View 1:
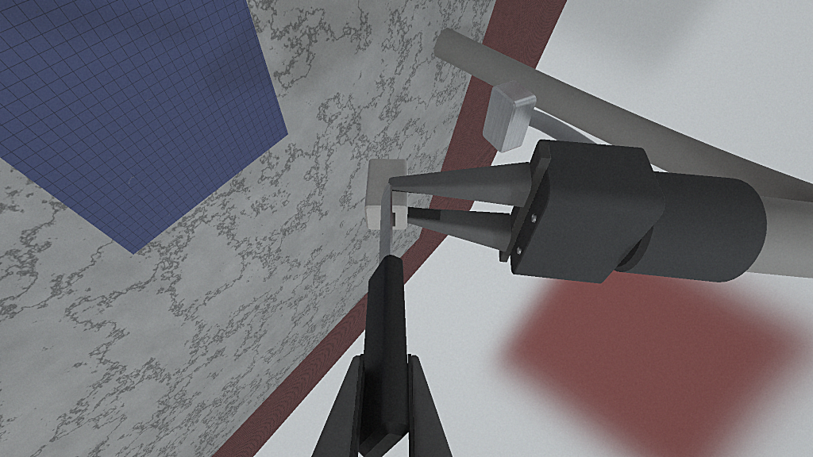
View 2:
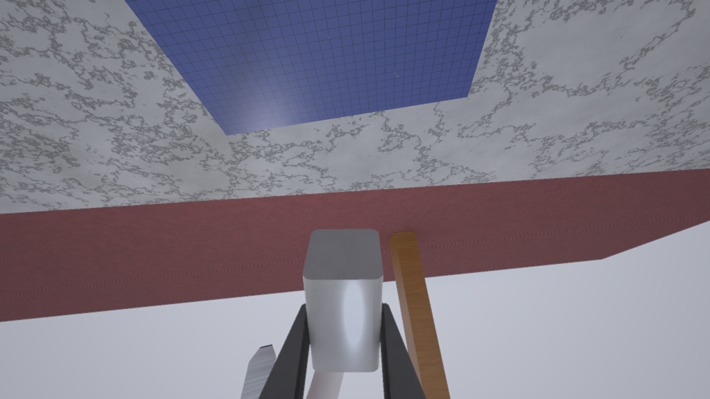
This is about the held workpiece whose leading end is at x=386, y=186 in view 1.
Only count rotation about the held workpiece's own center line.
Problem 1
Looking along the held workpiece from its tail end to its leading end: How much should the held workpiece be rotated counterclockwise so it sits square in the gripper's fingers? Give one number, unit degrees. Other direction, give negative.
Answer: 28.8

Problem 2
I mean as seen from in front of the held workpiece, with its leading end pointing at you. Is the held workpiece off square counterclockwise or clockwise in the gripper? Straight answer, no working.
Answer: counterclockwise

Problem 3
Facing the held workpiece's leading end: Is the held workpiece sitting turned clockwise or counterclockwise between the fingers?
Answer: counterclockwise
